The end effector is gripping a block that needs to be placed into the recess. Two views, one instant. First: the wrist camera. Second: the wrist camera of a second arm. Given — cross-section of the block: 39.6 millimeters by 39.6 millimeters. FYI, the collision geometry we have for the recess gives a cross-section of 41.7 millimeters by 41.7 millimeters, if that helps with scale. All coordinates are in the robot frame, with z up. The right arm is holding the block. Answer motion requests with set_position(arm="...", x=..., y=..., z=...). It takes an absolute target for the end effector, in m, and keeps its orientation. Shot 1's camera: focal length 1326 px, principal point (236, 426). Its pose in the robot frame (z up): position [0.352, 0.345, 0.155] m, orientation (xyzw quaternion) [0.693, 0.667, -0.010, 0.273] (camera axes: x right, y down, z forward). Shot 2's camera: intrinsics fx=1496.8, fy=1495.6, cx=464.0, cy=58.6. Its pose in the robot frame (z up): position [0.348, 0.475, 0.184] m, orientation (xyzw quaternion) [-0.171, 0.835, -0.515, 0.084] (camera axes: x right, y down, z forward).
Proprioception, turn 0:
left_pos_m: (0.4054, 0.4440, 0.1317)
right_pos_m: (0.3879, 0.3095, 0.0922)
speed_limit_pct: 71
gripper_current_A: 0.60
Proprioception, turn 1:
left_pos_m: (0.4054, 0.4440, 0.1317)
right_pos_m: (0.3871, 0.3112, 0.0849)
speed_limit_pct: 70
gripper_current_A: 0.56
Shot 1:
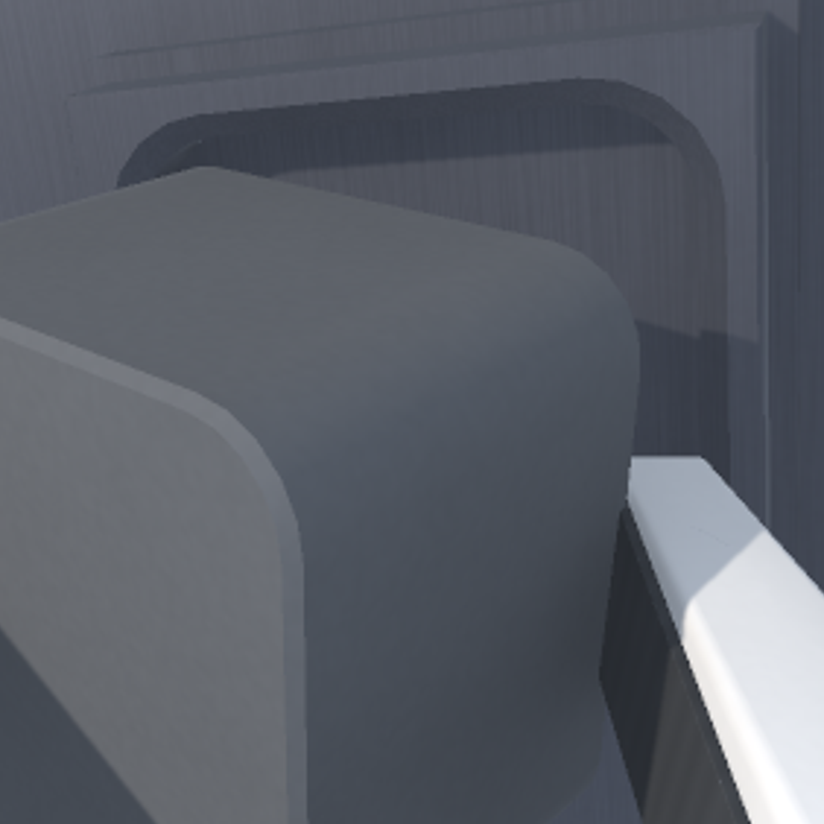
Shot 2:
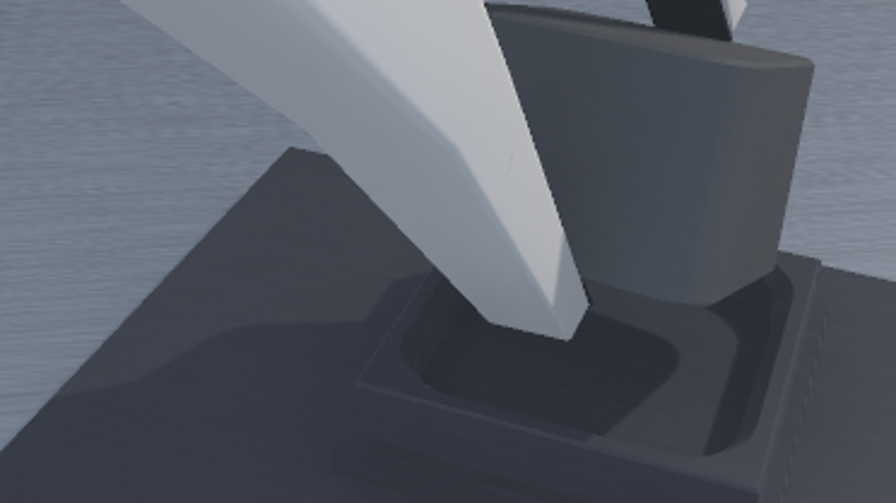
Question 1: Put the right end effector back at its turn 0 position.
set_position(arm="right", x=0.3879, y=0.3095, z=0.0922)

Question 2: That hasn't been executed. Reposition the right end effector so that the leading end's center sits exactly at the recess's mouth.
set_position(arm="right", x=0.3855, y=0.3113, z=0.0750)

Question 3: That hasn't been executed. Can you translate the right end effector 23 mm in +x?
set_position(arm="right", x=0.4101, y=0.3112, z=0.0849)

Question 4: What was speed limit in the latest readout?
70%
